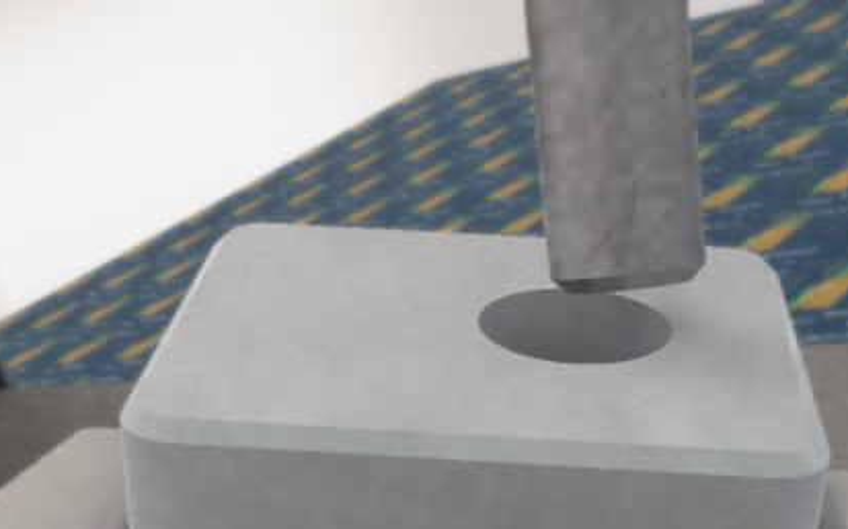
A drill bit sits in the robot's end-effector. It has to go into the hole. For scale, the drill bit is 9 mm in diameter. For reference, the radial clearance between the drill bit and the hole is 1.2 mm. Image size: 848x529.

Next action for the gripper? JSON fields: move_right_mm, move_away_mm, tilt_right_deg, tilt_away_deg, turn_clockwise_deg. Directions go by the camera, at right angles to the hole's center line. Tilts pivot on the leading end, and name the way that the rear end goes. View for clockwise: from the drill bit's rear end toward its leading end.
{"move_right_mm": -2.9, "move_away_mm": -0.1, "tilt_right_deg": 10, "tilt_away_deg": -17, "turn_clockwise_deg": 0}
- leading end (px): [628, 286]
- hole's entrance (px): [574, 324]
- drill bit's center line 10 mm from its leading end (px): [614, 105]
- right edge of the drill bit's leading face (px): [691, 279]
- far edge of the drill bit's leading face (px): [631, 282]
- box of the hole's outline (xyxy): [478, 288, 671, 364]
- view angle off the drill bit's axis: 86.6°
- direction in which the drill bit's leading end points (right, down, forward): [0.11, 0.96, 0.25]
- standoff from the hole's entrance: 2.5 mm
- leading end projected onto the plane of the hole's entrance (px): [624, 327]
